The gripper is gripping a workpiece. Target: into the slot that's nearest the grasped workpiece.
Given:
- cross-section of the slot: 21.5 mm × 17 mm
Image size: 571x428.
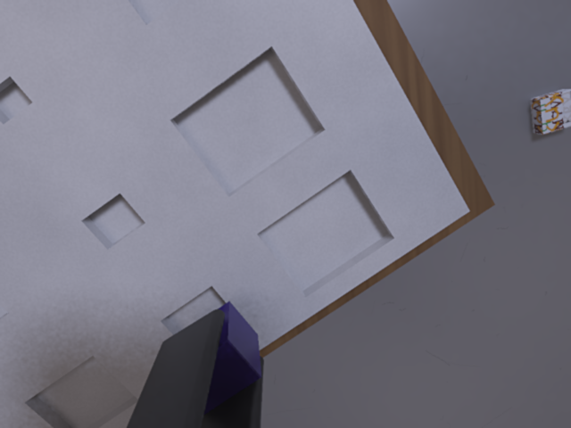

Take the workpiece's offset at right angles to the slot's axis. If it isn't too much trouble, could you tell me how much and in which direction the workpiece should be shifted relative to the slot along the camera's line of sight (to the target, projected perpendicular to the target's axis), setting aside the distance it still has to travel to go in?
0.9 mm toward the camera
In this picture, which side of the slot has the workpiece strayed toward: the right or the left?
It has strayed toward the right.
